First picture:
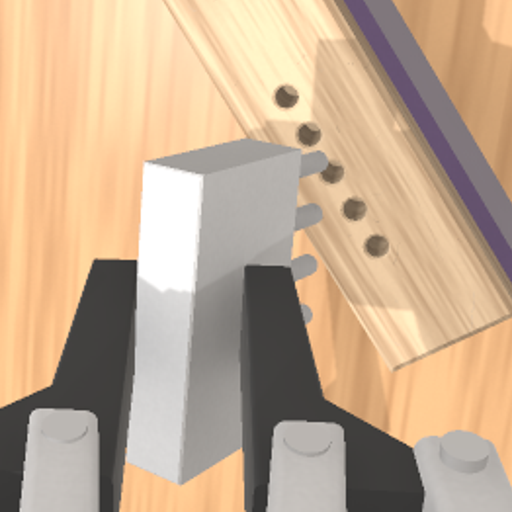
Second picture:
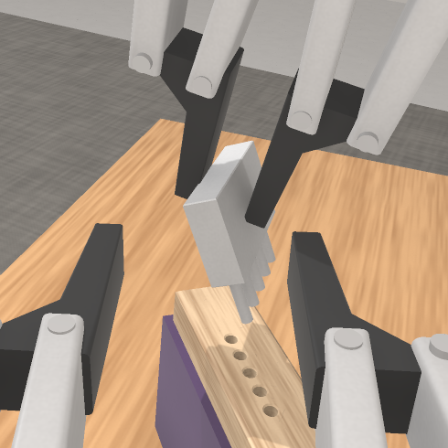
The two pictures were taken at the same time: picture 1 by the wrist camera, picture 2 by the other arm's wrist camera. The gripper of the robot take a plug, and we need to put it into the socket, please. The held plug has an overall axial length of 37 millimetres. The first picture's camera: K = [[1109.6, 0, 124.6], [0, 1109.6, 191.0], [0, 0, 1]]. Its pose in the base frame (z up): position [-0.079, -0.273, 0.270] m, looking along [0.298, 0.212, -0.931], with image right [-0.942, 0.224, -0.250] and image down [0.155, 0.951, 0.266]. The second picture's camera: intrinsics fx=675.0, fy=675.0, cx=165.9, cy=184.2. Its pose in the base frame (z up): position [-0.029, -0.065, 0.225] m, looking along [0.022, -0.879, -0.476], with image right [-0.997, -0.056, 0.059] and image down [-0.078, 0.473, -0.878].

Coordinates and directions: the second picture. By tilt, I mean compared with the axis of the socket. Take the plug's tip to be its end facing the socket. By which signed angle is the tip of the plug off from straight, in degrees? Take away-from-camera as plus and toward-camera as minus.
-5°
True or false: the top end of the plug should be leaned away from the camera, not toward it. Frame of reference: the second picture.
False
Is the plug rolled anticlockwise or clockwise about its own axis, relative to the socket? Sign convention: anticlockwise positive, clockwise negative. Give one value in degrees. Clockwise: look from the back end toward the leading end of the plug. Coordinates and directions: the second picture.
-35
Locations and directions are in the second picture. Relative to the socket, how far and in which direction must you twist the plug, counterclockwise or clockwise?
Twist it 35° counterclockwise.
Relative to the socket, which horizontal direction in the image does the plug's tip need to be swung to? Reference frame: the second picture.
Left
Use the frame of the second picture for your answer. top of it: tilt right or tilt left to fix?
right
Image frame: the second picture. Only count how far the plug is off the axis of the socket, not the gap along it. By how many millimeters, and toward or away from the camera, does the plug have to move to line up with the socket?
4.9 mm away from the camera.
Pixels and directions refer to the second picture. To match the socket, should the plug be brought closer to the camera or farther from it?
Farther
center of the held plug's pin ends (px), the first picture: [308, 264]
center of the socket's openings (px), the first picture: [332, 172]
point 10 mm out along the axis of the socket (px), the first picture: [327, 187]
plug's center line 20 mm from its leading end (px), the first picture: [236, 295]
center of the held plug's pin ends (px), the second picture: [259, 288]
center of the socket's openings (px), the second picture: [250, 372]
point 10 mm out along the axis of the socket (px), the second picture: [253, 347]
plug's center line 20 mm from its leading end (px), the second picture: [239, 226]
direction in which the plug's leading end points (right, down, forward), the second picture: [0.32, 0.90, 0.30]
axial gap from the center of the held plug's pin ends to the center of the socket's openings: 36.2 mm
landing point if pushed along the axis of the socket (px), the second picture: [245, 382]
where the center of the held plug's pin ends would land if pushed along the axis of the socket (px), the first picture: [327, 198]
